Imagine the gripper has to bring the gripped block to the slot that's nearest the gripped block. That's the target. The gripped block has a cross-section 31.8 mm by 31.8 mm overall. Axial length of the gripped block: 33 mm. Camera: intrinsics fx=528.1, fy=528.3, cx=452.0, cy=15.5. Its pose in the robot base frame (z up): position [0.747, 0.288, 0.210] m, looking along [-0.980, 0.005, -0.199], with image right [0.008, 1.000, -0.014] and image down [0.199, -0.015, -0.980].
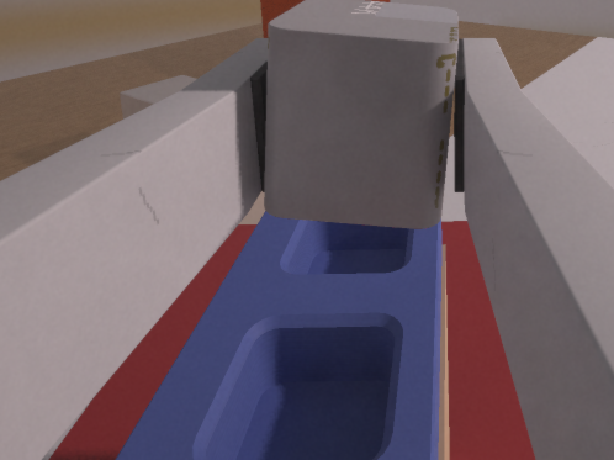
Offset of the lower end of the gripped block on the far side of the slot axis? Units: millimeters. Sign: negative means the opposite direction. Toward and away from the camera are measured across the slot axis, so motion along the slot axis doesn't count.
2
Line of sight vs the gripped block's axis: 61.3 deg
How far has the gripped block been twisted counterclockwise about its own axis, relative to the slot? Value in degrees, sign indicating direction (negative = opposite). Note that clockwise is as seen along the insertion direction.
-0.5
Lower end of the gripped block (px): (364, 178)
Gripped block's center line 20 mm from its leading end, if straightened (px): (359, 83)
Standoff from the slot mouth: 42 mm
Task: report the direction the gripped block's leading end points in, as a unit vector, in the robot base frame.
[0.00, -0.11, -0.99]
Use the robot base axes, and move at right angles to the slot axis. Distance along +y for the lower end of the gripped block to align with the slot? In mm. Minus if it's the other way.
-12
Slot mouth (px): (310, 379)
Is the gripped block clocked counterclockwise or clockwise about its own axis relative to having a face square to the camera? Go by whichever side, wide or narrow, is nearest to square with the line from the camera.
Clockwise
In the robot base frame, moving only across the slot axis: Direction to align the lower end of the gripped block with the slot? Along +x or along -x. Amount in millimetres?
5 mm +x
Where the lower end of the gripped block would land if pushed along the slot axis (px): (373, 356)
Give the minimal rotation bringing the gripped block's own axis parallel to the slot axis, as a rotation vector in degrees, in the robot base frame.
[6, 0, 0]
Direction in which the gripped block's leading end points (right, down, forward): [-0.09, 0.98, 0.19]
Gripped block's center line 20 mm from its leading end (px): (370, 83)
